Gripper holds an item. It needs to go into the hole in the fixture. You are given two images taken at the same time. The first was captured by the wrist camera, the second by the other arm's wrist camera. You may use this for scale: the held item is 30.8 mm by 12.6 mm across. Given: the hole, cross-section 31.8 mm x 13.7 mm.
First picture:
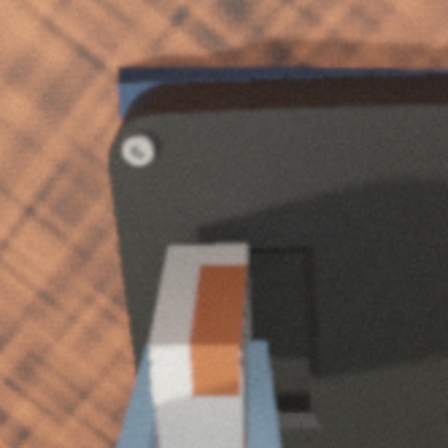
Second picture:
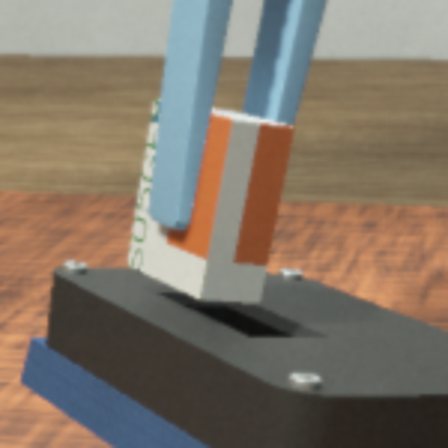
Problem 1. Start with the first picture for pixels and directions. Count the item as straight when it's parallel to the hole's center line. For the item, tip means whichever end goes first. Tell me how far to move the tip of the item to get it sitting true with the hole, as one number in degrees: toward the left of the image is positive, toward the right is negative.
-2°

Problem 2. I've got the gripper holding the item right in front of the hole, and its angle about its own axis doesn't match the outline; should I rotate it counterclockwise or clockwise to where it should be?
Rotate it 2° counterclockwise.

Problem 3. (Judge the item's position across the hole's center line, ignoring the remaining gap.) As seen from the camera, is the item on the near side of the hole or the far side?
near

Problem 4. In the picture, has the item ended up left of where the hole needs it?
Yes

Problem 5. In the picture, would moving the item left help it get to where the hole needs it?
No

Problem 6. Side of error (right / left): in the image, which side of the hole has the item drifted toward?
Left
